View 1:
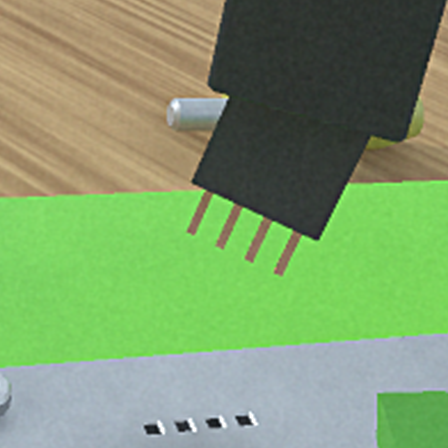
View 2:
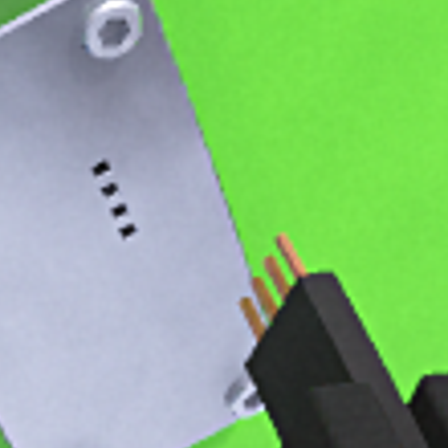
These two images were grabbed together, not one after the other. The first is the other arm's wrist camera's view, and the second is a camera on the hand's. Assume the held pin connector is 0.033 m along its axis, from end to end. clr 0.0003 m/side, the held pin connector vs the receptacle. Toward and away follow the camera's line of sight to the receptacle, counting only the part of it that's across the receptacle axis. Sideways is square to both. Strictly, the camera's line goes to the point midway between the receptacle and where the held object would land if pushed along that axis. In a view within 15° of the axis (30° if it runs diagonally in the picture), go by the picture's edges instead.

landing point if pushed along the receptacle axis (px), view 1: [213, 359]
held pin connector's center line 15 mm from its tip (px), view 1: [287, 139]
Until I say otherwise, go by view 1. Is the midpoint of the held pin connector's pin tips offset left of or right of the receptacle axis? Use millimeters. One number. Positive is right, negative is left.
0.2
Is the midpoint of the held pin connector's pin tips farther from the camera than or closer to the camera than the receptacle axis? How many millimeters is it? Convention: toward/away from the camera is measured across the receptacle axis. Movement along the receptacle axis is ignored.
farther, 11.5 mm
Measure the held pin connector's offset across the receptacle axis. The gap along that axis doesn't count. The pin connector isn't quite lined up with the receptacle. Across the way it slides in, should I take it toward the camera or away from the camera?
toward
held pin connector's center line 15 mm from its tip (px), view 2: [320, 383]
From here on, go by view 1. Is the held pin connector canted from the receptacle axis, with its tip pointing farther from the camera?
no
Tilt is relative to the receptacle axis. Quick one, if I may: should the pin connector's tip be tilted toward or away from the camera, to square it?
Away
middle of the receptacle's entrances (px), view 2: [115, 201]
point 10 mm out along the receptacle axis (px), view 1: [214, 347]
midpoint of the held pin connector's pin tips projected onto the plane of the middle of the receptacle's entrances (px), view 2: [206, 188]
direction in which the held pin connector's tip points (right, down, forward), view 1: [-0.35, 0.86, 0.37]
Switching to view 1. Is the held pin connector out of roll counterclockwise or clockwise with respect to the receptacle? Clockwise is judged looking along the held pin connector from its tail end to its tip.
clockwise
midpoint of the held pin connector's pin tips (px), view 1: [234, 252]
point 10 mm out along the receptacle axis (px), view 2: [149, 257]
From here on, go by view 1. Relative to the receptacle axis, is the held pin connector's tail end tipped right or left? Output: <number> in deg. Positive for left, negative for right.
-12
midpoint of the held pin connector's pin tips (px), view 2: [261, 269]
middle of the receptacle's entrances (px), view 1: [199, 423]
